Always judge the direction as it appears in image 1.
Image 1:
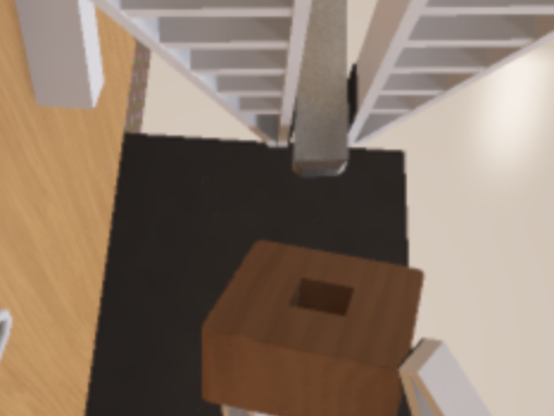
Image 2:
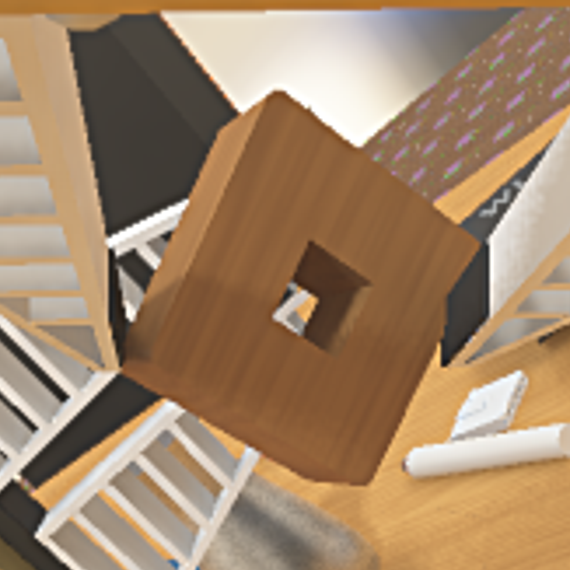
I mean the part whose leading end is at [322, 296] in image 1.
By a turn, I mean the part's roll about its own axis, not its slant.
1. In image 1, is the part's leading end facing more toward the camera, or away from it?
Toward
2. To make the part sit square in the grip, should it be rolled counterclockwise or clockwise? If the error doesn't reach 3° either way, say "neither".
Clockwise
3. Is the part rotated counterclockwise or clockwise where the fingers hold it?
Counterclockwise
